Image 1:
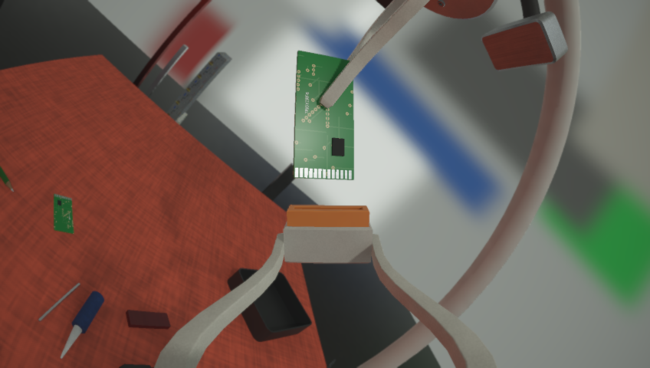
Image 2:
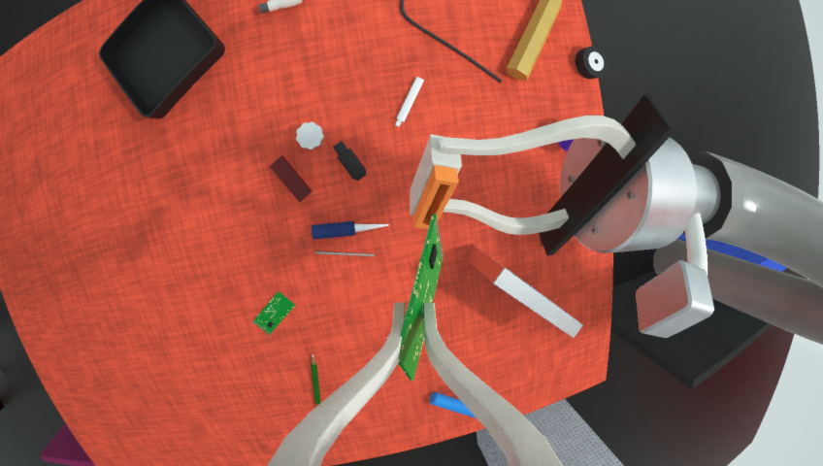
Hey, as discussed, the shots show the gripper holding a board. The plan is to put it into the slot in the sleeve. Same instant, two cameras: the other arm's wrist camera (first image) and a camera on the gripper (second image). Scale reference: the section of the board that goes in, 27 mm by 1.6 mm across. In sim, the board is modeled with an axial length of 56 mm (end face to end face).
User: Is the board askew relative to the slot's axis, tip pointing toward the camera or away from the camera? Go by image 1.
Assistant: Toward
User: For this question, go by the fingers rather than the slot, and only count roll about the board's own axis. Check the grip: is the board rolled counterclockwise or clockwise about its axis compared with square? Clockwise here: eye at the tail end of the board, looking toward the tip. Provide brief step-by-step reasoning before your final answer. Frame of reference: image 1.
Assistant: Across its tip, its midline runs from (293, 177) to (353, 180)
Square in the fingers, that would run from (292, 178) to (355, 179)
So it's rolled about 9° counterclockwise
Answer: Counterclockwise
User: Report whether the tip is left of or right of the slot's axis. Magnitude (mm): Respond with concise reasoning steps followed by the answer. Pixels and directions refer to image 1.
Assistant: Tip at (324, 179), slot at (328, 207)
Gap along the axis ≈ 12.9 mm
Pushed straight in, it lands at (324, 208)
Its miss has a component of 3.7 px left
Scale that way ≈ 2.33 px/mm
Offset = 3.7 / 2.33 = 1.6 mm
Answer: 1.6 mm left
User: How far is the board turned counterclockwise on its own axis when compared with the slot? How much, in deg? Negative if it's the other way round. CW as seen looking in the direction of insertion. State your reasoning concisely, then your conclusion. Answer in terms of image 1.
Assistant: Across its tip, its midline runs from (293, 177) to (353, 180)
Matched to the slot, that would run from (292, 178) to (357, 179)
So it's rolled about 24° counterclockwise
Answer: 24
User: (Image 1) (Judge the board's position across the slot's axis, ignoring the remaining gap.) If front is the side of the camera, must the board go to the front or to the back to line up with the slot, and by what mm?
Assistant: To the back, 1.6 mm.
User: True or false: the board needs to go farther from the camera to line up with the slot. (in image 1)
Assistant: True
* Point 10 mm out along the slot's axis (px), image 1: (328, 185)
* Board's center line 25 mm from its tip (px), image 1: (325, 120)
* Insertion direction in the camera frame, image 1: [-0.01, 0.98, 0.19]
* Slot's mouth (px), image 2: (434, 206)
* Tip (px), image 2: (438, 235)
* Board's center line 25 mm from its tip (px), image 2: (425, 289)
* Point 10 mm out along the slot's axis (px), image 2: (435, 226)
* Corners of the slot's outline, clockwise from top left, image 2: (440, 184), (449, 185), (429, 226), (421, 225)
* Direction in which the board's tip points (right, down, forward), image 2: [0.23, -0.79, 0.57]
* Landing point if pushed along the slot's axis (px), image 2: (437, 209)
